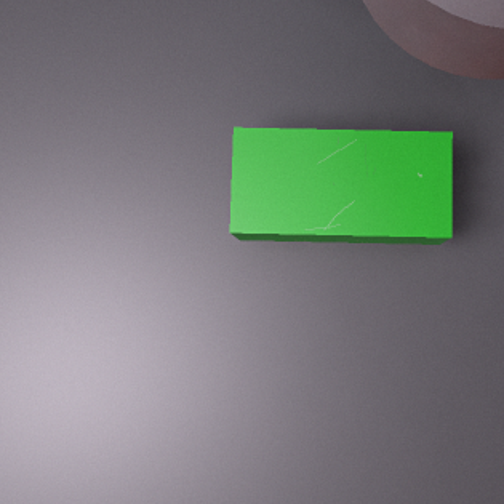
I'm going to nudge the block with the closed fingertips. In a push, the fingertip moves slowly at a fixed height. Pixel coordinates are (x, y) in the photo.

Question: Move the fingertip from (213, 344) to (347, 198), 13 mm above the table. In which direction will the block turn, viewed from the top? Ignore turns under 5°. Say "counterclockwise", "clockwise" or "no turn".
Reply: no turn
